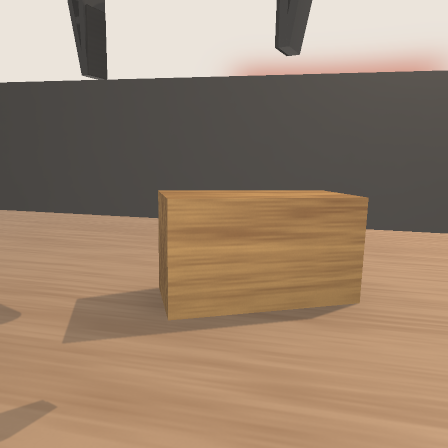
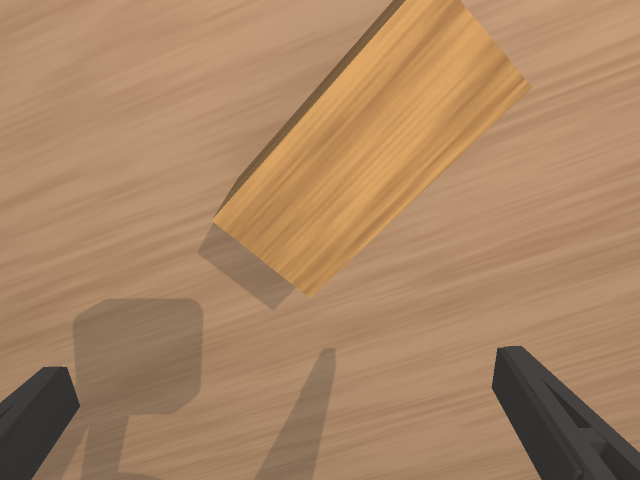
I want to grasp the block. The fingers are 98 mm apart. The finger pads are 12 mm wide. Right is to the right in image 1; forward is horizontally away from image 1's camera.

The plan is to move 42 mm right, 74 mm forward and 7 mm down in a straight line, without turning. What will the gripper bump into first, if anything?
Nothing
